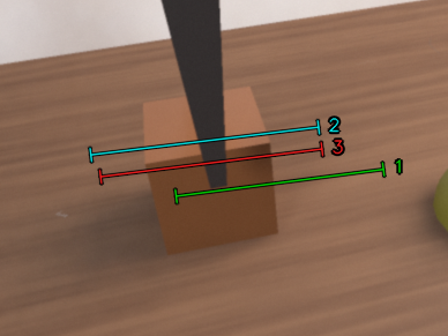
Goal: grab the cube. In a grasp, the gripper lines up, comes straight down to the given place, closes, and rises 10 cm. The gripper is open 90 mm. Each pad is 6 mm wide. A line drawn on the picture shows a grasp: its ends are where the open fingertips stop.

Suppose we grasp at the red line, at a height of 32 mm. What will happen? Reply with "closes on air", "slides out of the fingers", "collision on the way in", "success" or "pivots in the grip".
success
